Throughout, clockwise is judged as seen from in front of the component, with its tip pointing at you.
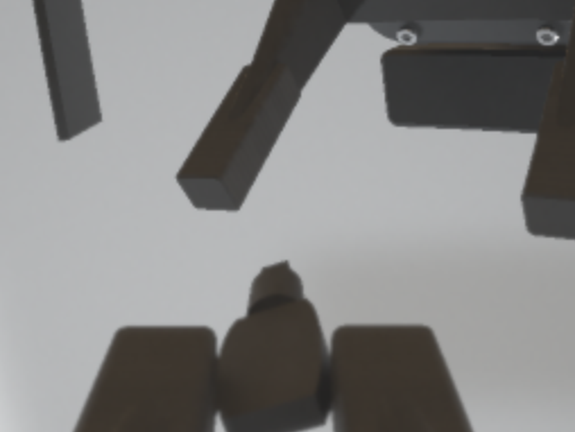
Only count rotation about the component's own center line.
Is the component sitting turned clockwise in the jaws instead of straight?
yes

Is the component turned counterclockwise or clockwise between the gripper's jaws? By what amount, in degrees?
18° clockwise
